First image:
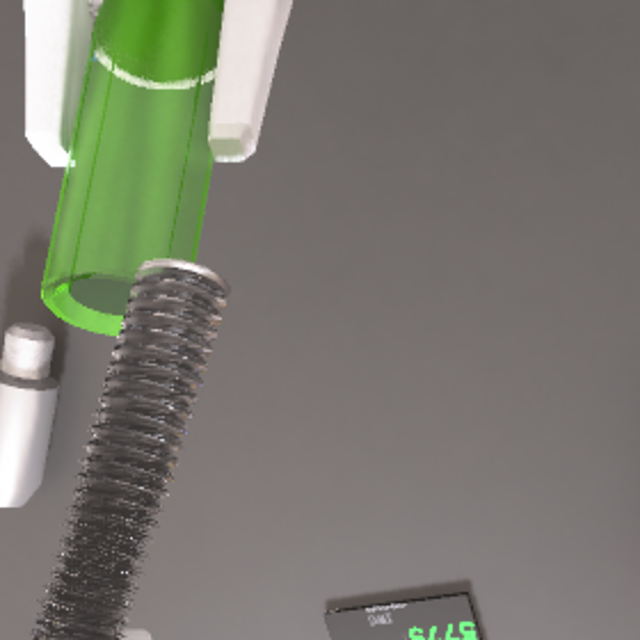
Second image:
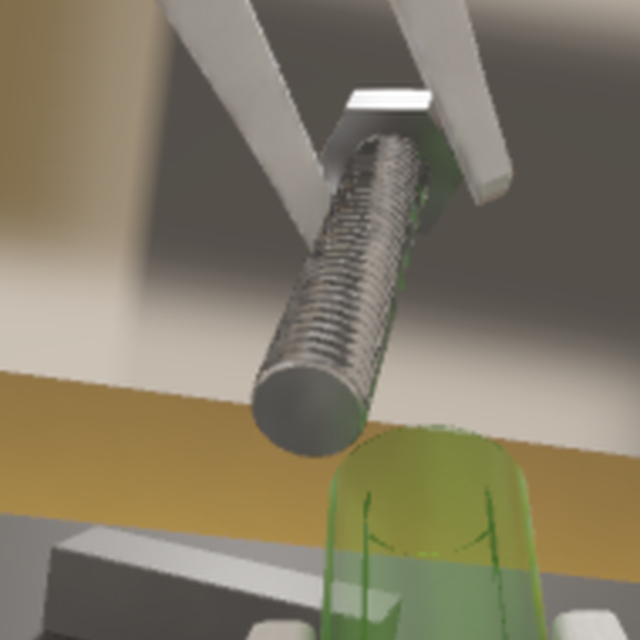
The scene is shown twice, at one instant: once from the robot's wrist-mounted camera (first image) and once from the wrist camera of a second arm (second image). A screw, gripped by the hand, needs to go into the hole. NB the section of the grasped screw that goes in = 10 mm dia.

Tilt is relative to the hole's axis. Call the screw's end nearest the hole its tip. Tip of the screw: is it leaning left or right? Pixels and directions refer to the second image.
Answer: Left.
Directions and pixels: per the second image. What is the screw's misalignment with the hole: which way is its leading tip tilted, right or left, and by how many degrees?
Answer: Left, 8 degrees
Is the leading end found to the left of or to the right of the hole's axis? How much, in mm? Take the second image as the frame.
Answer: Left, 10.3 mm
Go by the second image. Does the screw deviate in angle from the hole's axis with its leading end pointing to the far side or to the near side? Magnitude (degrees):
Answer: Near side, 4°
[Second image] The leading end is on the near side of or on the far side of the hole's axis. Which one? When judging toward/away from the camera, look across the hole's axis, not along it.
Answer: Near side
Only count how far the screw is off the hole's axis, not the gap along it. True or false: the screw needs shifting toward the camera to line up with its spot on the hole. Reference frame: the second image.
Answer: False
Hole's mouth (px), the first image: (112, 307)
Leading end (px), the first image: (184, 278)
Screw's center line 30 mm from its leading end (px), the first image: (99, 559)
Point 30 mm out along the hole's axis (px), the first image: (64, 556)
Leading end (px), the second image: (307, 412)
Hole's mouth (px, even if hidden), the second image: (427, 498)
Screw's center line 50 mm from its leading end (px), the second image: (388, 173)
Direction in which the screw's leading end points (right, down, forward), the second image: [-0.11, 0.58, -0.81]
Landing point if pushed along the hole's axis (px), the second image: (306, 419)
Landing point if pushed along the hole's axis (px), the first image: (185, 270)
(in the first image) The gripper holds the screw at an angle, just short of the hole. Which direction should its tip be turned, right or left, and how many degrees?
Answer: Left, 6 degrees
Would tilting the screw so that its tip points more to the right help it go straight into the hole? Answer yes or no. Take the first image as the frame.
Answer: no
